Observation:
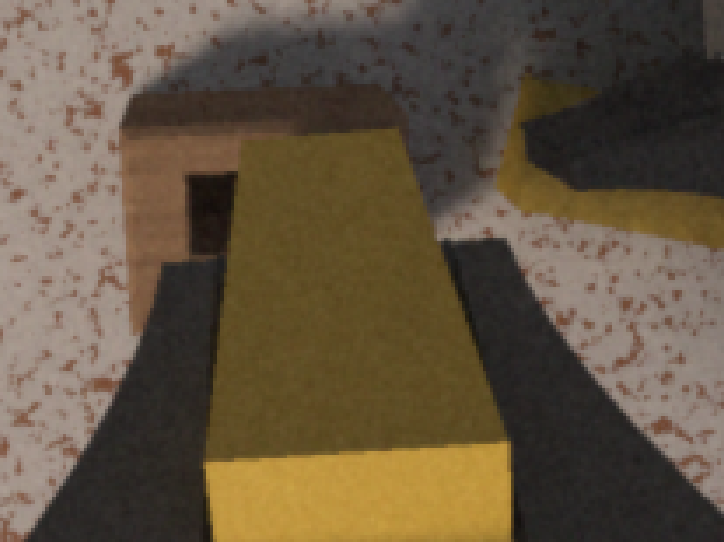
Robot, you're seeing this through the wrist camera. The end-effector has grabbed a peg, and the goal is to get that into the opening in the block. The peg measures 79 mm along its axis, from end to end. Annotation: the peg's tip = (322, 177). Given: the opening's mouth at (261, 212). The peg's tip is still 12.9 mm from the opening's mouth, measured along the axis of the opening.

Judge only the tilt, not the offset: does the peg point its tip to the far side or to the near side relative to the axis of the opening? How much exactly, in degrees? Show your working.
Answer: Tip at (322, 177)
50 mm back along its center line: (341, 341)
If it were straight, that would be at (375, 298)
The difference has a component of 32.9 px to the far side
At about 8.09 px/mm, that's 32.9 / 8.09 = 4.1 mm
Its tail end leans asin(4.1 / 50) = 5° that way, so its tip points to the near side
Final answer: near side, 5 degrees

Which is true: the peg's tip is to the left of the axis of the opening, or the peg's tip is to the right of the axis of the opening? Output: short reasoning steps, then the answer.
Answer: Tip at (322, 177), opening at (261, 212)
Gap along the axis ≈ 12.9 mm
Pushed straight in, it lands at (314, 157)
Its miss has a component of 66.1 px right
Scale that way ≈ 5.55 px/mm
Offset = 66.1 / 5.55 = 11.9 mm
Final answer: right

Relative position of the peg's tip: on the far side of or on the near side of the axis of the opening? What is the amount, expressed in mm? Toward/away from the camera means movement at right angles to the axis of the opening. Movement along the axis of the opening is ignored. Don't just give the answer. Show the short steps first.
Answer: Tip at (322, 177), opening at (261, 212)
Gap along the axis ≈ 12.9 mm
Pushed straight in, it lands at (314, 157)
Its miss has a component of 38.1 px to the near side
Scale that way ≈ 5.34 px/mm
Offset = 38.1 / 5.34 = 7.1 mm
Final answer: near side, 7.1 mm

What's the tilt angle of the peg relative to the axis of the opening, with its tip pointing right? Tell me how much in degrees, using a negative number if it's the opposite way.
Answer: 6

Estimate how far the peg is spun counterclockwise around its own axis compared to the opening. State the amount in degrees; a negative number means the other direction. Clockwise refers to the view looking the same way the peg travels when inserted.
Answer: 3

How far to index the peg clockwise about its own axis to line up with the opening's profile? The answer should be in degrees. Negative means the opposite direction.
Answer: 3

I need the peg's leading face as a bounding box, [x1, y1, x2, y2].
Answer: [241, 128, 402, 224]

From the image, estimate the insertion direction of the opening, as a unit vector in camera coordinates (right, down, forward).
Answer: [-0.06, -0.17, 0.98]

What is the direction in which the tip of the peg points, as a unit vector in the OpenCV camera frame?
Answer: [0.02, -0.27, 0.96]

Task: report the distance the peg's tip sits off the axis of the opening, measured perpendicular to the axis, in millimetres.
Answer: 13.9 mm
